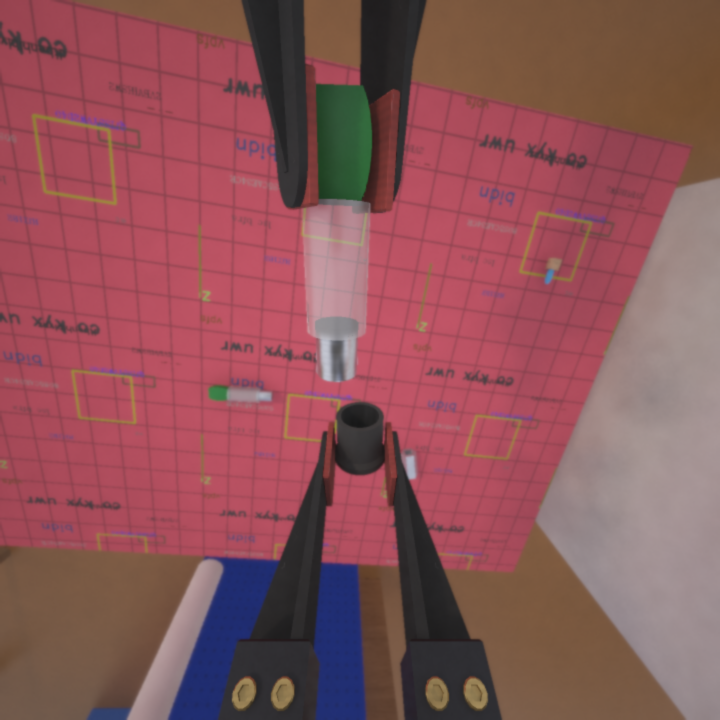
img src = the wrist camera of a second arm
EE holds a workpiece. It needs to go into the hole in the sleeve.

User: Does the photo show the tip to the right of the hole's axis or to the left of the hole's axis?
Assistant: Left
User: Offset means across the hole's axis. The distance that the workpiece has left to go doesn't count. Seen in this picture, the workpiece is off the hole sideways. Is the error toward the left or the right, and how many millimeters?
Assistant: Toward the left, 8.7 mm
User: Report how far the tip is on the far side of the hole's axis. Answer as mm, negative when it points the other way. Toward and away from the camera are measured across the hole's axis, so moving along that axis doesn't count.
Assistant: -4.3
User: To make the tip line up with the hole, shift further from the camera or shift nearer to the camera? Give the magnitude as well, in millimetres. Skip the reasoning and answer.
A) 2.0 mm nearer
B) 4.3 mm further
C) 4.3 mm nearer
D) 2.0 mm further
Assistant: B
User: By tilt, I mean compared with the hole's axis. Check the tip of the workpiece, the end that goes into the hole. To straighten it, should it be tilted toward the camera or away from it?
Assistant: Away from it
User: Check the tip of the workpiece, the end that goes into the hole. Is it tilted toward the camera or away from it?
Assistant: Toward the camera
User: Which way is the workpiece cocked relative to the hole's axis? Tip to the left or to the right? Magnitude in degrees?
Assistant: 2° left
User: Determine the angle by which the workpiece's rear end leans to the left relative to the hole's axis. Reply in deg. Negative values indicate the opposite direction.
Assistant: -2
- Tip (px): (336, 372)
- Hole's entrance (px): (360, 415)
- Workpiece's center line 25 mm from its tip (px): (336, 305)
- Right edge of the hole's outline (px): (379, 414)
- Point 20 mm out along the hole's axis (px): (360, 373)
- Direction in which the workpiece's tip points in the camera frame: [-0.03, 0.92, 0.40]
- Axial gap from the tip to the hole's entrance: 22.9 mm
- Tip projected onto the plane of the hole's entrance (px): (338, 422)
